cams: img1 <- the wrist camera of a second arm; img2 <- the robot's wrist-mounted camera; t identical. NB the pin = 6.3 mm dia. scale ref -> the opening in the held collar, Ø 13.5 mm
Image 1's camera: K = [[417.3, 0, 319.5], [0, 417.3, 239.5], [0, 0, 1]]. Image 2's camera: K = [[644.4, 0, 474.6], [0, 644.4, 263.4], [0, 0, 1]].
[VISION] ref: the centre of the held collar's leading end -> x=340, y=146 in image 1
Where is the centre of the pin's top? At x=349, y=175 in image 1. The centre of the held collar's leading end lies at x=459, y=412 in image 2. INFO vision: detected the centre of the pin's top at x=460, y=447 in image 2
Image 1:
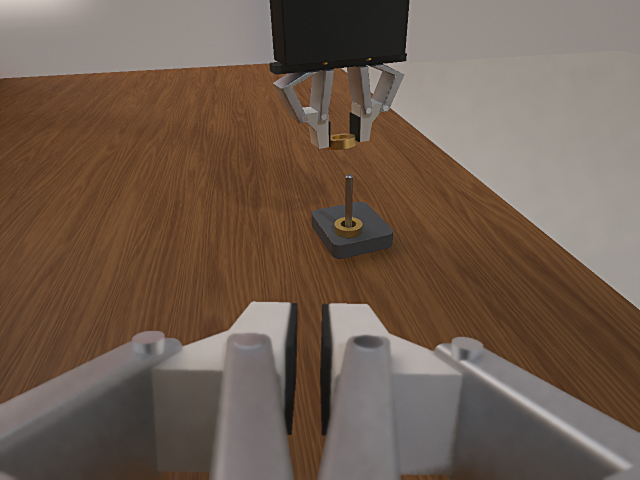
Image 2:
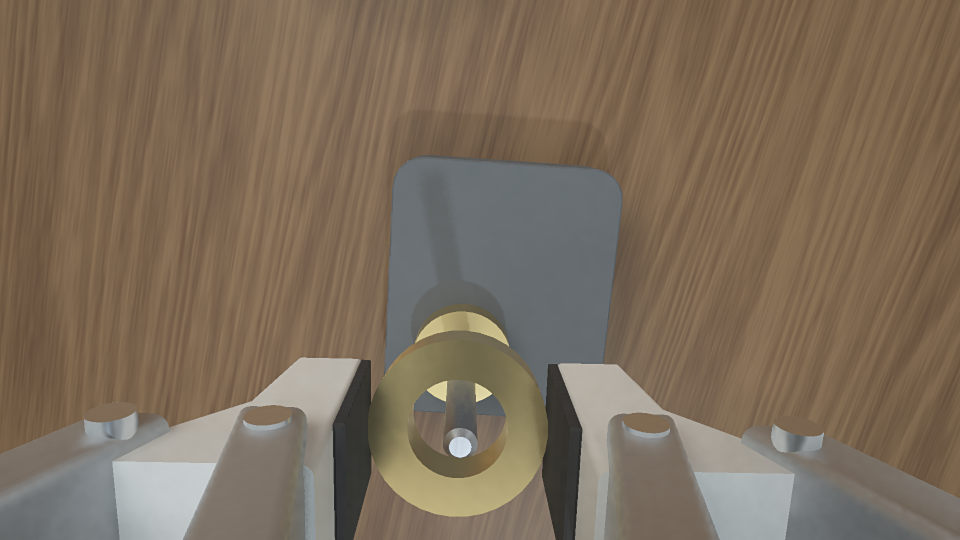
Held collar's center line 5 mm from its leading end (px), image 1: x=340, y=140
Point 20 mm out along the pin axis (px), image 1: x=349, y=151
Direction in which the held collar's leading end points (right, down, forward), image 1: [0.10, 0.89, 0.44]
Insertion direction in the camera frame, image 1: [0.02, 0.84, 0.54]
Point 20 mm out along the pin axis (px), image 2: x=459, y=512
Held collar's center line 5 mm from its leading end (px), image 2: x=458, y=423
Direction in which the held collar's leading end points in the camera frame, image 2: [0.02, -0.08, 1.00]
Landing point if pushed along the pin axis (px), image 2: x=460, y=364
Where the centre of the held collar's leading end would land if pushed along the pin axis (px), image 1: x=340, y=168

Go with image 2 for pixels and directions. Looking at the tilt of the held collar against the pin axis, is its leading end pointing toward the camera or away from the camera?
Away

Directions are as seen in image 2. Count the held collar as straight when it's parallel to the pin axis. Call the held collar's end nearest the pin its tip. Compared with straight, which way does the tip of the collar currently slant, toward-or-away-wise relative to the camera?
Away from the camera

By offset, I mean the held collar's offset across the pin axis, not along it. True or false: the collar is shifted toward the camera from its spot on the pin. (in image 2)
True

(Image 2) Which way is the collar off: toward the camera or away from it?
Toward the camera, 15.7 mm.

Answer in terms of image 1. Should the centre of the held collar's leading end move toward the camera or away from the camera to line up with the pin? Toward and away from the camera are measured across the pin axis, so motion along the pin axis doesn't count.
Toward

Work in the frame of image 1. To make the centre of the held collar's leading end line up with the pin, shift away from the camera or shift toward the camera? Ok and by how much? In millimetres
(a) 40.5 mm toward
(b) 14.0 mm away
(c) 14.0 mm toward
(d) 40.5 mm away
c
